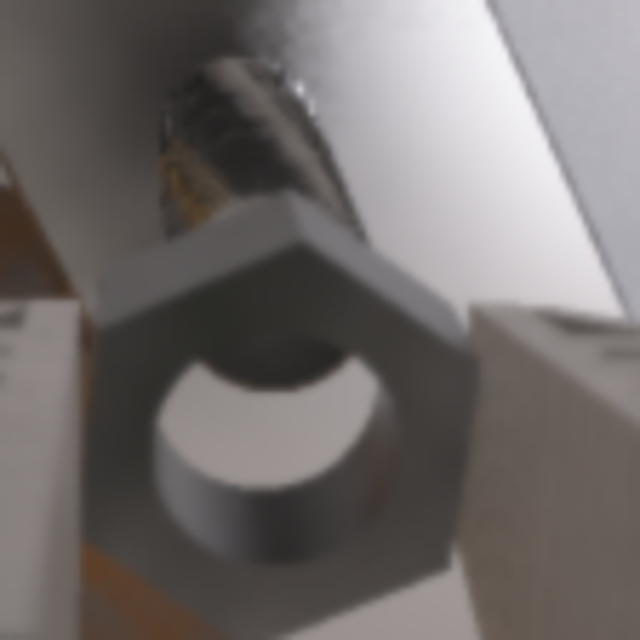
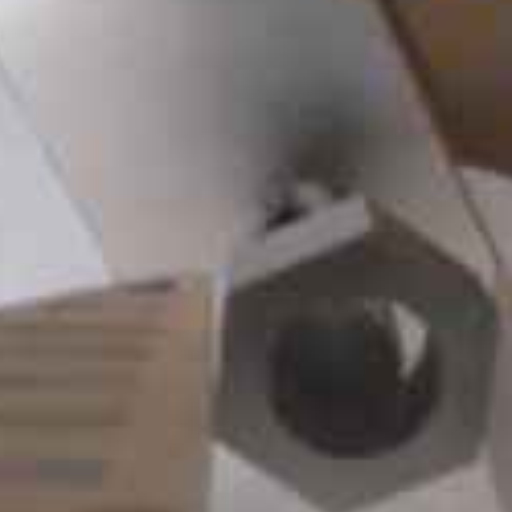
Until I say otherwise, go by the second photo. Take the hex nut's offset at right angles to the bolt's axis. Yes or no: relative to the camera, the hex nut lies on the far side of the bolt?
No
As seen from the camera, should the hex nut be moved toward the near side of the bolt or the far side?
far
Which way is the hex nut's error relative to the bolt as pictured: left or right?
Right
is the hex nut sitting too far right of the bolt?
yes
